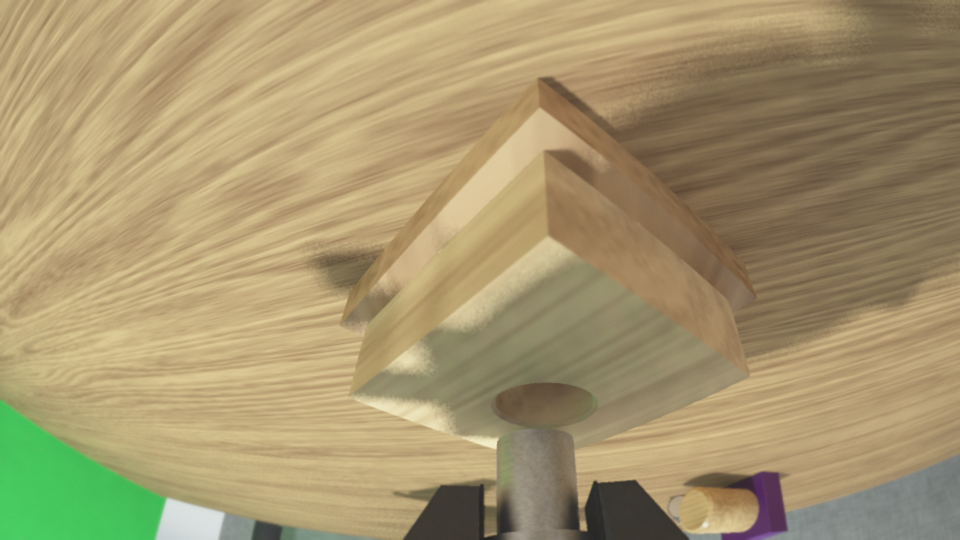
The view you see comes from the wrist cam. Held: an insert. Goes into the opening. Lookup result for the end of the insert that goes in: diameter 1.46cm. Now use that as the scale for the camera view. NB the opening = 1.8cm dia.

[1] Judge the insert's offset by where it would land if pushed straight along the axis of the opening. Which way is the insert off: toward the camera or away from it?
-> Away from the camera, 7.0 mm.
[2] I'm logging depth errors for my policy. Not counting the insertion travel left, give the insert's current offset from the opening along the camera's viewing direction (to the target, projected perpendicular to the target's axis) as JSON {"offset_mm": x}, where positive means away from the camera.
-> {"offset_mm": 7.0}
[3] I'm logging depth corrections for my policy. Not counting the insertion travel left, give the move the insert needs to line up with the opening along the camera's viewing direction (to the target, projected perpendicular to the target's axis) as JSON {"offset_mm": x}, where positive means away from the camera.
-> {"offset_mm": -7.0}
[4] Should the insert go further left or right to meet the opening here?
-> right
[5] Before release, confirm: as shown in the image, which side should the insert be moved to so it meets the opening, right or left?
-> Right
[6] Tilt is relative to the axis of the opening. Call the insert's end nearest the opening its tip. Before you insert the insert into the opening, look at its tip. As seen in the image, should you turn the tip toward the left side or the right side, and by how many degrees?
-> The right side, 3 degrees
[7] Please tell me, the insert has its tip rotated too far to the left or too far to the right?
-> Too far to the left.
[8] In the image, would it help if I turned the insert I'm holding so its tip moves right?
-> Yes
